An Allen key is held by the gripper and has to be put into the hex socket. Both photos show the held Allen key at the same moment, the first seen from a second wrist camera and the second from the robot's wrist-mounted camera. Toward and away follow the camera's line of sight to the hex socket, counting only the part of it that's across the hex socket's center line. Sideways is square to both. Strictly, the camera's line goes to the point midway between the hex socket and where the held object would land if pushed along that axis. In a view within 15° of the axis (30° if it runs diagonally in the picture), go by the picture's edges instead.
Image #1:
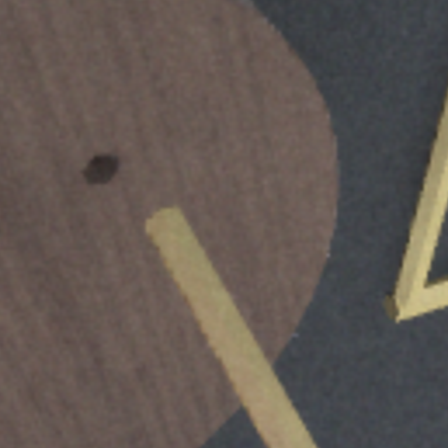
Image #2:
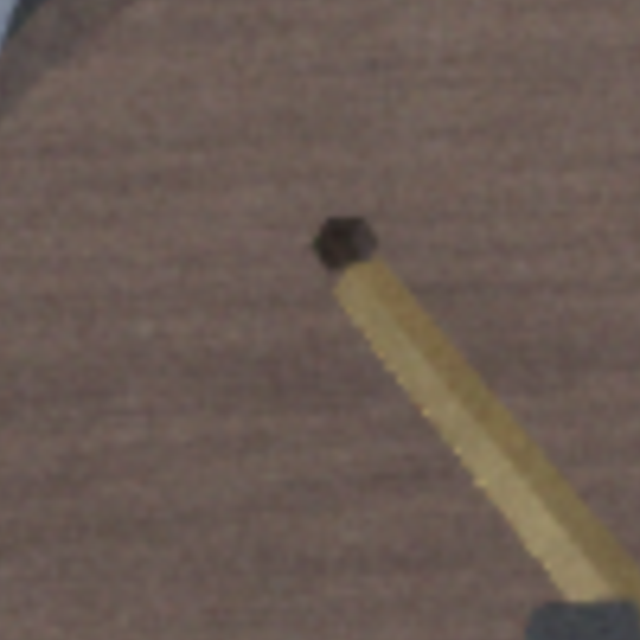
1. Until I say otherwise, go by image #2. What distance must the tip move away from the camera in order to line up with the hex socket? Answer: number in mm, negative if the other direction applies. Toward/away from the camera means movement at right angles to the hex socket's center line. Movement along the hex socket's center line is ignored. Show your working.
Image #2: tip at (363, 285), hex socket at (345, 244)
Image #1: tip at (161, 217), hex socket at (101, 169)
Let g be the gap along the axis, d the offset away from image #2's camera, and s the offset to the right in image #2
s ≈ 0.5 mm
In image #2 it looks 2.6 mm out along the axis: 0.49 g + 0.87 d = 2.6
In image #1 it looks 6.9 mm out along the axis: 0.73 g + 0.03 d + 0.69 s = 6.9
Solving: g = 9.1 mm, d = -2.1 mm
=> 2.1

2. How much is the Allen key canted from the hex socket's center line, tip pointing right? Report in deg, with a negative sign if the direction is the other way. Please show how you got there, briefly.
Tip at (363, 285)
30 mm back along its center line: (599, 579)
If it were straight, that would be at (438, 592)
The difference has a component of 161.0 px right
At about 20.55 px/mm, that's 161.0 / 20.55 = 7.8 mm
Its tail end leans asin(7.8 / 30) = 15° that way, so its tip points left
=> -15

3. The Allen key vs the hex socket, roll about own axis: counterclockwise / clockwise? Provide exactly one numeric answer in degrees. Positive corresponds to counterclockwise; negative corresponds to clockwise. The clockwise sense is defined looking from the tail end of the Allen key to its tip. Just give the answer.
0

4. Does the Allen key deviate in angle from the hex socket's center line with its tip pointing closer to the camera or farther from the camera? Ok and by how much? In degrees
closer, 5 degrees
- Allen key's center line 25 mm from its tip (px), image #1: (287, 440)
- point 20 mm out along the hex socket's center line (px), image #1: (189, 303)
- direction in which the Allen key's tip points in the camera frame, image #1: [-0.42, -0.81, 0.41]
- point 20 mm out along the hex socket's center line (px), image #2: (386, 417)
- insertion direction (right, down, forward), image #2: [-0.06, -0.44, 0.90]
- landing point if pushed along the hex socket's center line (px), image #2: (345, 212)
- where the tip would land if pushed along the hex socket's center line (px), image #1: (121, 159)

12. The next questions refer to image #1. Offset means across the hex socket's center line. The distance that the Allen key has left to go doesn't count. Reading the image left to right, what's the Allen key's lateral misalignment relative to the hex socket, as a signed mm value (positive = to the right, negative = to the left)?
+2.3 mm
